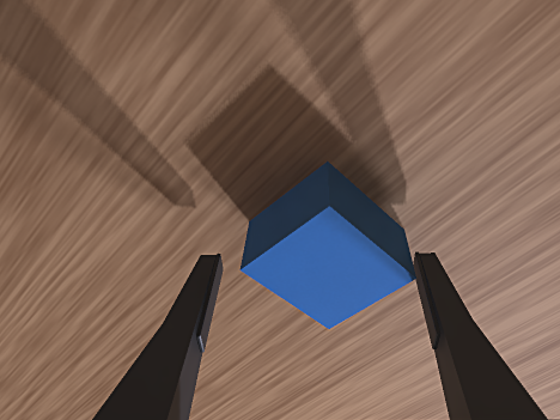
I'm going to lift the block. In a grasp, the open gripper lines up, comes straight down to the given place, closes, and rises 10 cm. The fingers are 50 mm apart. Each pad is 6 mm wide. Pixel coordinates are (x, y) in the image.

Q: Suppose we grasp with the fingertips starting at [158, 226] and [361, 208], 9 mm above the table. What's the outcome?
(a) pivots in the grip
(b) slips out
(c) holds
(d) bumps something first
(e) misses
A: d
